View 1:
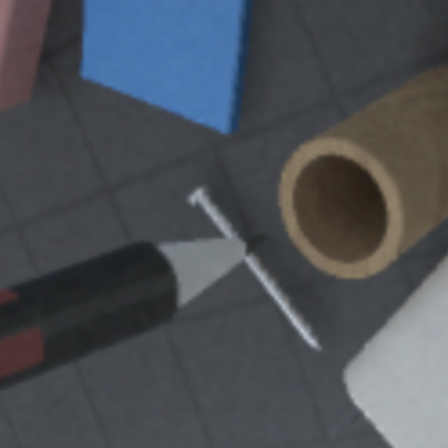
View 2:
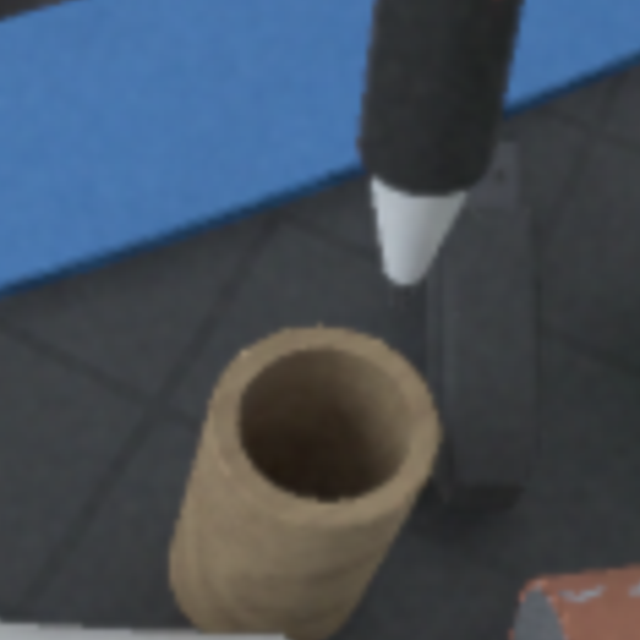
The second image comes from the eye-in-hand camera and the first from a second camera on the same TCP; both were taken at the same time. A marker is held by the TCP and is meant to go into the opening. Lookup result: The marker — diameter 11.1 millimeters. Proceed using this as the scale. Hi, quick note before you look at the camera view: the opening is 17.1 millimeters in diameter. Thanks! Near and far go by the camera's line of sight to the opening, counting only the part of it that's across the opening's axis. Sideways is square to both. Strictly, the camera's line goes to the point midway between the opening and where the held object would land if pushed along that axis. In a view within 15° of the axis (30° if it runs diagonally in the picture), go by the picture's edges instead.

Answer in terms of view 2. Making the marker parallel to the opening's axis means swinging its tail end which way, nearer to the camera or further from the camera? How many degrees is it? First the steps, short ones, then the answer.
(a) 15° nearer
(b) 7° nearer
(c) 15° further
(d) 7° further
Leading end at [398, 306]
30 mm back along its center line: [435, 83]
If it were straight, that would be at [468, 131]
The difference has a component of 39.0 px further from the camera
At about 10.59 px/mm, that's 39.0 / 10.59 = 3.7 mm
Its tail end leans asin(3.7 / 30) = 7° that way, so its leading end points nearer to the camera
Answer: b
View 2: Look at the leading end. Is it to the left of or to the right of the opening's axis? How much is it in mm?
2.2 mm right
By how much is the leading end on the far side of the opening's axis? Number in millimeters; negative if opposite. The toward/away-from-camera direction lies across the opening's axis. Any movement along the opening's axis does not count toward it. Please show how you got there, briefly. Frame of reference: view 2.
View 2: leading end at [398, 306], opening at [325, 423]
View 1: leading end at [264, 238], opening at [339, 209]
Let g be the gap along the axis, d the offset away from view 2's camera, and s the offset to the right in view 2
s ≈ 2.2 mm
In view 2 it looks 12.2 mm out along the axis: 0.42 g + 0.91 d - 0.01 s = 12.2
In view 1 it looks 11.0 mm out along the axis: 0.57 g - 0.1 d - 0.82 s = 11.0
Solving: g = 23.0 mm, d = 2.8 mm
Answer: +2.8
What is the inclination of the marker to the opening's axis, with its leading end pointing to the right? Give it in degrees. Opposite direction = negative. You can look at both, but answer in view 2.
+7
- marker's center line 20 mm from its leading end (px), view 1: [162, 278]
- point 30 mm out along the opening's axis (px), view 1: [235, 279]
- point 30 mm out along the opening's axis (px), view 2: [378, 288]
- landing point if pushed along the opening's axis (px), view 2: [356, 407]
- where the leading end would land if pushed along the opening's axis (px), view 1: [341, 187]
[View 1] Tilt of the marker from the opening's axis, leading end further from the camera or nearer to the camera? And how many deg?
6° nearer
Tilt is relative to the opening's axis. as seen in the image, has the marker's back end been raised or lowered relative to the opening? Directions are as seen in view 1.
it's been raised.
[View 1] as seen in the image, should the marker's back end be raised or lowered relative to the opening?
it should be lowered.
